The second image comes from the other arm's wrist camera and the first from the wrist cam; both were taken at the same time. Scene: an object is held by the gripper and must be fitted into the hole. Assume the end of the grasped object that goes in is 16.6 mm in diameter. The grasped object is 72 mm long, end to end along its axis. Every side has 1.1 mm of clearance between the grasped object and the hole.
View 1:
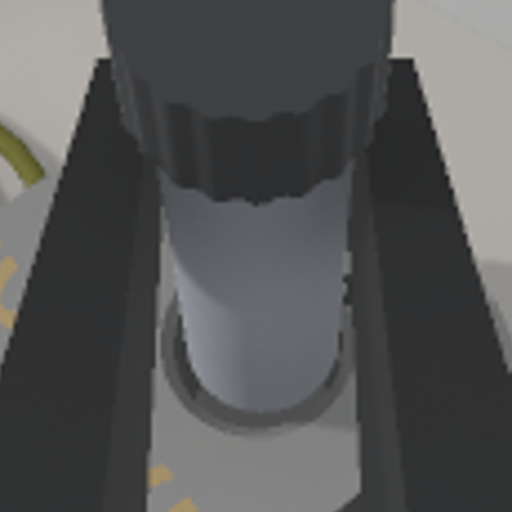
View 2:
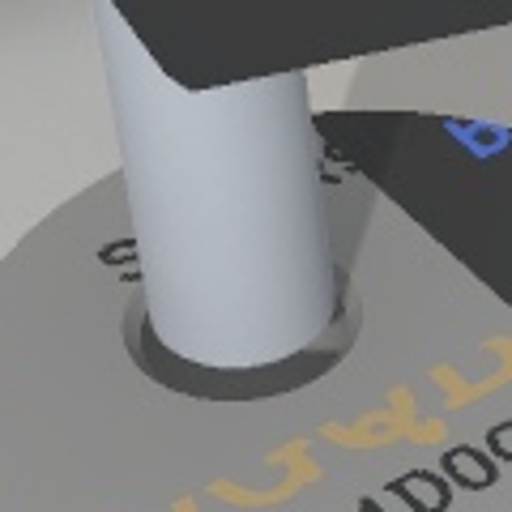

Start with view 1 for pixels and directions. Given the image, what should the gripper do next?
It's lined up and straight, so push it straight in.

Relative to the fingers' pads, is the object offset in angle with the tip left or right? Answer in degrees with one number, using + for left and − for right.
-1

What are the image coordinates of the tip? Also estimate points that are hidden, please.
(262, 340)

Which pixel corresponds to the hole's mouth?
(258, 340)

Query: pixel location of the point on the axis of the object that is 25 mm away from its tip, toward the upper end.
(259, 252)

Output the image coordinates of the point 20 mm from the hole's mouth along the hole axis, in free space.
(253, 275)

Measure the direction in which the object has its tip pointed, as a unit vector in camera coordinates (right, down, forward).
[-0.01, 0.46, 0.89]

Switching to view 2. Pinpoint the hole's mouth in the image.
(242, 318)

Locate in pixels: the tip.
(243, 312)

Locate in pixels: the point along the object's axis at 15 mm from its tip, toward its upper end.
(223, 184)

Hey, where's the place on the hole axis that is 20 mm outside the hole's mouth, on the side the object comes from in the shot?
(218, 146)

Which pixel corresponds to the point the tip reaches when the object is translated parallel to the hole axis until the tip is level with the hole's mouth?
(244, 314)

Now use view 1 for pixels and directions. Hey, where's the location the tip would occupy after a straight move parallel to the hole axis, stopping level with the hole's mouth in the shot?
(262, 341)
